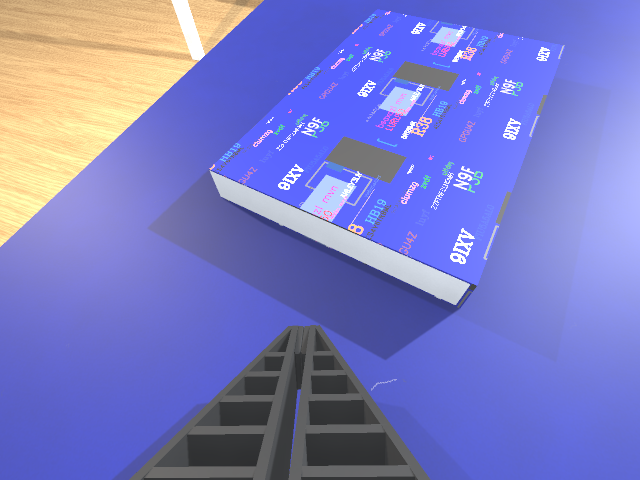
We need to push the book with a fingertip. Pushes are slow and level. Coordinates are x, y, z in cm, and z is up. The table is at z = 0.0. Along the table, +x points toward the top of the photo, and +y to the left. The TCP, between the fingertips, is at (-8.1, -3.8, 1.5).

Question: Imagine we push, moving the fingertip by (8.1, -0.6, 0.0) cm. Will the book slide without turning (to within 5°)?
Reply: No.

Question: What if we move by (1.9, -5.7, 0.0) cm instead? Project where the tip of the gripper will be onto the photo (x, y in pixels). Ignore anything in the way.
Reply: (465, 287)

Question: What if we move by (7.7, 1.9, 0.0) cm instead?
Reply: (268, 178)
